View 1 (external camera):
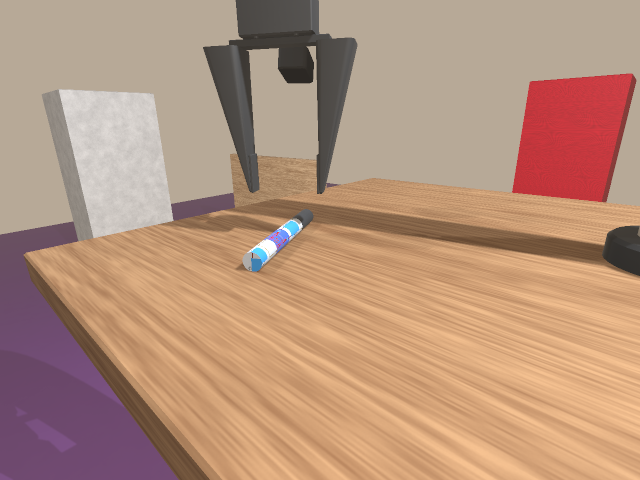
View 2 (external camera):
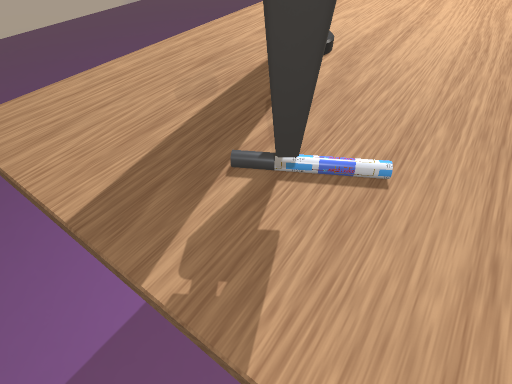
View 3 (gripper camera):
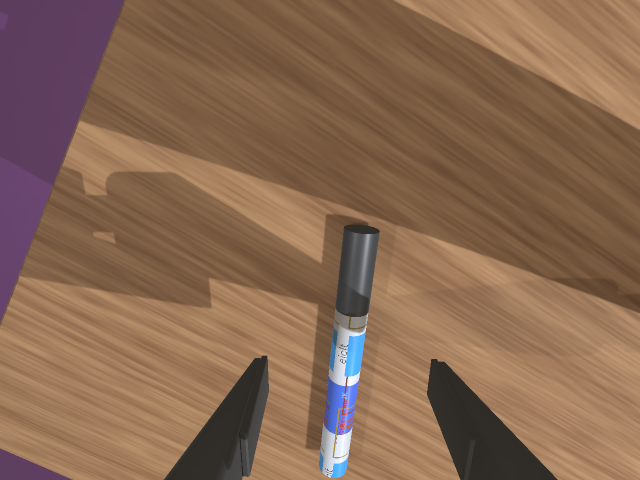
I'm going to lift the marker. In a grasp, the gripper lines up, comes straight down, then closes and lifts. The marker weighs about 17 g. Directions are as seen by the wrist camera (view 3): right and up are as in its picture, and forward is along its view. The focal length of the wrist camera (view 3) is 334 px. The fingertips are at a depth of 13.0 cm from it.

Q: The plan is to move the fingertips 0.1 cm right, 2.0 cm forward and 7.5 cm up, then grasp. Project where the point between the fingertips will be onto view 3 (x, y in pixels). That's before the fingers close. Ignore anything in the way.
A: [346, 190]

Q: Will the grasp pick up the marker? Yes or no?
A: No
